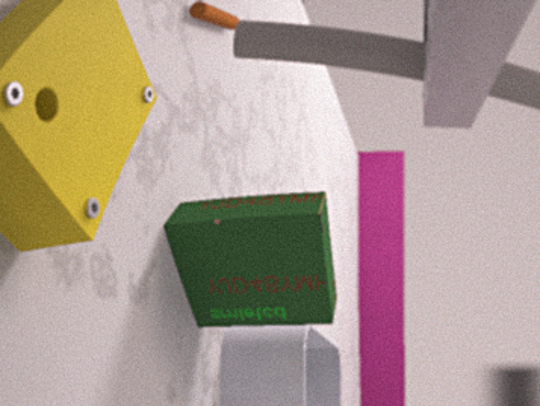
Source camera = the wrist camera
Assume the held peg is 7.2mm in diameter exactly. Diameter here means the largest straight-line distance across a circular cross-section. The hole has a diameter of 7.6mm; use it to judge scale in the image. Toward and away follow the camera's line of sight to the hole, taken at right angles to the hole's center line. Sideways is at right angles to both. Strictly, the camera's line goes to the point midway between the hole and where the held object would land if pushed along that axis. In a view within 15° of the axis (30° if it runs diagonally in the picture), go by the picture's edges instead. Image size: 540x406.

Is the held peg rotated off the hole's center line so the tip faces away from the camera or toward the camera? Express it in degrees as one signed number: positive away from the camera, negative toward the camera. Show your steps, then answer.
If it were straight, the held peg would be seen about 72° from end-on
It's seen about 75° from end-on
Its tail end leans 75 - 72 = 3° away from the camera, so its tip points toward the camera
Answer: -3

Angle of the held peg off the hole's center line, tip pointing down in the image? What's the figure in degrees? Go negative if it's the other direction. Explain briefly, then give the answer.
Tip at (238, 39)
50 mm back along its center line: (517, 84)
If it were straight, that would be at (529, 34)
The difference has a component of 51.2 px down in the image
At about 5.32 px/mm, that's 51.2 / 5.32 = 9.6 mm
Its tail end leans asin(9.6 / 50) = 11° that way, so its tip points up in the image
Answer: -11

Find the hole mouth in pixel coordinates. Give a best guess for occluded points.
(47, 104)

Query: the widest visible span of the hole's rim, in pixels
34 px

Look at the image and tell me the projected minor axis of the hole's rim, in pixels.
22 px

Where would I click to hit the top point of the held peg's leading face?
(241, 19)

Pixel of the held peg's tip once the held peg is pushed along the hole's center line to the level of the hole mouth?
(43, 87)
